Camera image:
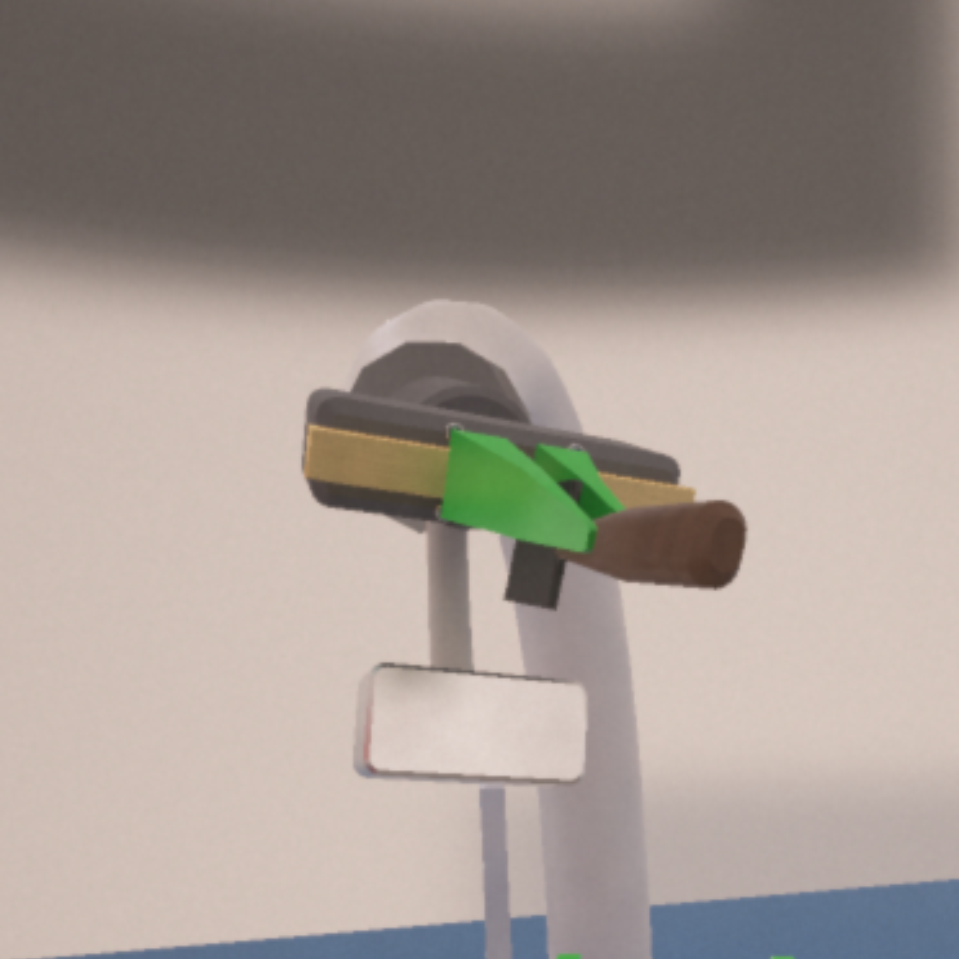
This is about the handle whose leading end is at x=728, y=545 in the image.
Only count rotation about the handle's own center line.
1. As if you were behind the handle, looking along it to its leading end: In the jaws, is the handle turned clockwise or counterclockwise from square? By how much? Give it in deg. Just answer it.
counterclockwise, 6°
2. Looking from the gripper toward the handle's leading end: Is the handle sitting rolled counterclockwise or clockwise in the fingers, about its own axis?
counterclockwise
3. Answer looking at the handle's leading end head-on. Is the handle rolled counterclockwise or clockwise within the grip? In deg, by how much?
clockwise, 6°
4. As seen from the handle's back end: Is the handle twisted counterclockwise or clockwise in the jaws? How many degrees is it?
counterclockwise, 6°
